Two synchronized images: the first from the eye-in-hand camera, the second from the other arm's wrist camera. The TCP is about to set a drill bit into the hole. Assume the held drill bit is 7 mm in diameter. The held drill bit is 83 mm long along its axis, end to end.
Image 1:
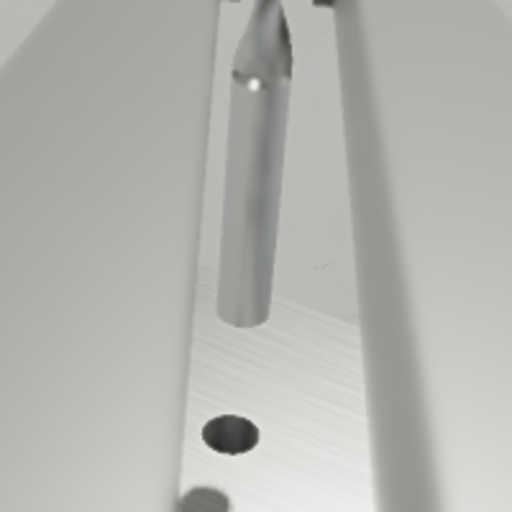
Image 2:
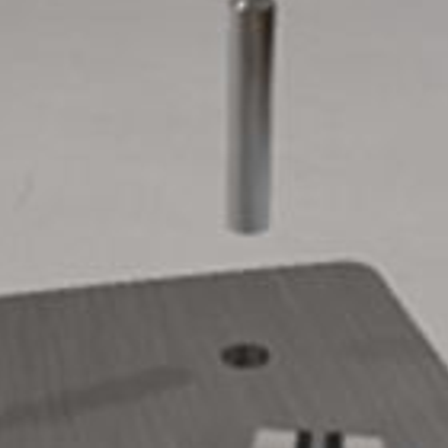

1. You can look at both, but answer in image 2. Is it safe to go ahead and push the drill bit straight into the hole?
Yes. It's lined up and straight, so slide it straight in.
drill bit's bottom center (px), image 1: (242, 314)
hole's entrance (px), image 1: (230, 434)
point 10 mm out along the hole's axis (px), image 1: (234, 385)
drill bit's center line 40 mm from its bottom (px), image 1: (263, 49)
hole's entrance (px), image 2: (245, 355)
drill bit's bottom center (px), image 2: (248, 228)
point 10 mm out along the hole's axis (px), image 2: (246, 302)
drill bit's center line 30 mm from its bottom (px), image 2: (251, 44)
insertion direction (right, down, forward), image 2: [-0.04, 0.82, 0.58]
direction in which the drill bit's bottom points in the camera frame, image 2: [-0.04, 0.82, 0.58]
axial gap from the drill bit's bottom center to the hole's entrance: 23 mm
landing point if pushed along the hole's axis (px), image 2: (246, 357)
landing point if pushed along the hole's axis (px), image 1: (233, 435)
